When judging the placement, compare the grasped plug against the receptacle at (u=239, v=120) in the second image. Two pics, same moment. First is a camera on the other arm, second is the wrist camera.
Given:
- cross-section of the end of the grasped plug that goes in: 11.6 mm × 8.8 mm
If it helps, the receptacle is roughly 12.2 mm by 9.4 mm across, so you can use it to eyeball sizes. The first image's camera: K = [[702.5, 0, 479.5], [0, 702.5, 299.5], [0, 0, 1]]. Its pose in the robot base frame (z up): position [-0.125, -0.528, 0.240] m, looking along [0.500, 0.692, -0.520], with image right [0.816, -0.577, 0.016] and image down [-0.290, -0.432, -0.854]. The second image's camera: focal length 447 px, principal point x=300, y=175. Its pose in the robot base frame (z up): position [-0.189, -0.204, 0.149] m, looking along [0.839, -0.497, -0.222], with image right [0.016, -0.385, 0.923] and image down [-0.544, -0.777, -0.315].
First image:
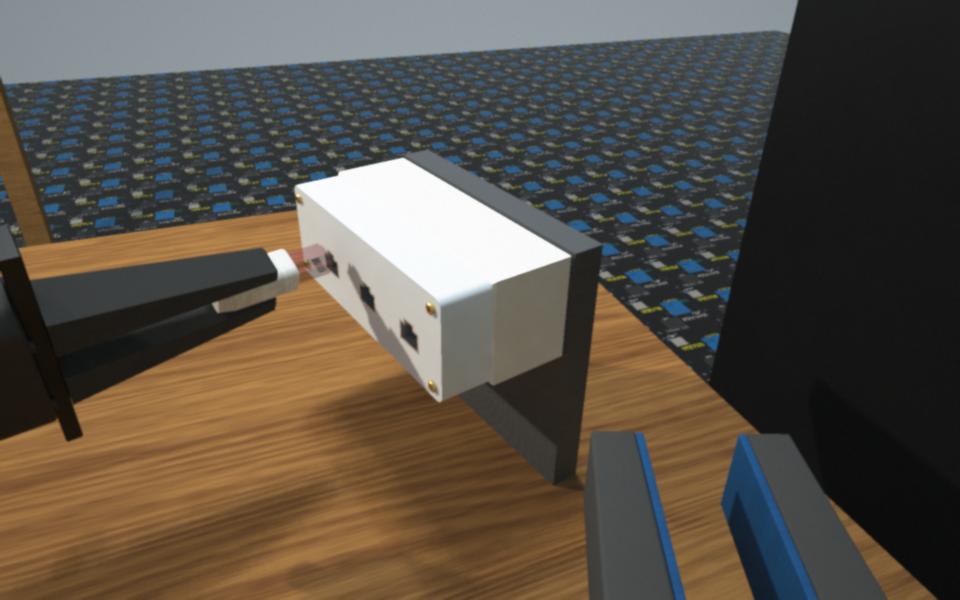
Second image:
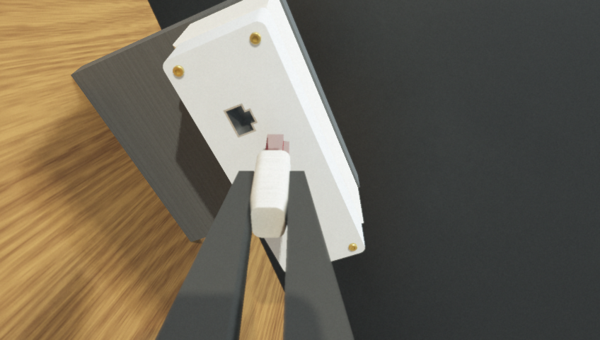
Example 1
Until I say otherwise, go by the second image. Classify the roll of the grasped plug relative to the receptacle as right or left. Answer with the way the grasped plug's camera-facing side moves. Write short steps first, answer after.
Across its tip, its midline runs from x=265, y=145 to x=286, y=146
Matched to the receptacle, that would run from x=266, y=149 to x=285, y=142
So it's rolled about 23° right
So: Right

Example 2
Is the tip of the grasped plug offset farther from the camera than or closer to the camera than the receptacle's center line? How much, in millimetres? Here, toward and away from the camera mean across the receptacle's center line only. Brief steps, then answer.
The second image: tip at x=276, y=145, receptacle at x=239, y=120
The first image: tip at x=324, y=258, receptacle at x=331, y=265
Let g be the gap along the axis, d the offset away from the second image's camera, and s the offset to the right in the second image
s ≈ 16.7 mm
In the second image it looks 5.5 mm out along the axis: 0.46 g + 0.88 d - 0.08 s = 5.5
In the first image it looks 2.1 mm out along the axis: 0.94 g - 0.14 d - 0.3 s = 2.1
Solving: g = 8.1 mm, d = 3.5 mm
So: Farther, 3.5 mm

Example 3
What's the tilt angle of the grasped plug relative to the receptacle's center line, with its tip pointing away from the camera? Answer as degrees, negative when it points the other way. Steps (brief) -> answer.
Tip at x=276, y=145
30 mm back along its center line: x=271, y=190
If it were straight, that would be at x=270, y=187
The difference has a component of 3.2 px farther from the camera
At about 2.3 px/mm, that's 3.2 / 2.3 = 1.4 mm
Its rear end leans asin(1.4 / 30) = 3° that way, so its tip points closer to the camera
So: -3

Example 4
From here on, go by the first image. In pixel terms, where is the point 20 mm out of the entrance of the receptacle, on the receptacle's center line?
x=288, y=277

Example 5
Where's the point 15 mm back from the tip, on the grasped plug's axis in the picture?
x=290, y=269

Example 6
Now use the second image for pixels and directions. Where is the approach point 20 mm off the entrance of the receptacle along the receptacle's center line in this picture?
x=233, y=144

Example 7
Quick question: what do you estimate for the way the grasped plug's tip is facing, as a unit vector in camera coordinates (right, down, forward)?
[0.01, -0.59, 0.81]

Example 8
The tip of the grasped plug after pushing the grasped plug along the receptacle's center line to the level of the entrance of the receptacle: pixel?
x=277, y=136

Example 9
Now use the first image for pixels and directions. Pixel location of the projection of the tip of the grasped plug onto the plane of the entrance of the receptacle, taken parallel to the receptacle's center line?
x=342, y=253
